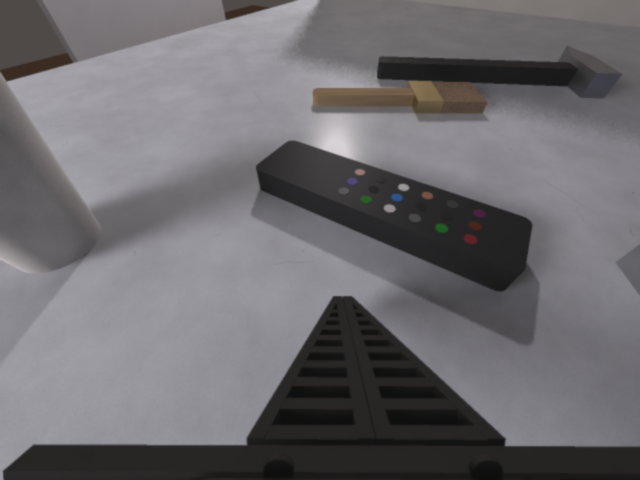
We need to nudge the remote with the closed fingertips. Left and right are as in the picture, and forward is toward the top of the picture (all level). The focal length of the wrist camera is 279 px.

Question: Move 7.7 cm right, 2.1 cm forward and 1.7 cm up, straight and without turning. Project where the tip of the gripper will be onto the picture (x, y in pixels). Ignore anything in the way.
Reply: [503, 253]

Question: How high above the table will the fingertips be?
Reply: 3.1 cm

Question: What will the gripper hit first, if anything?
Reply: Nothing
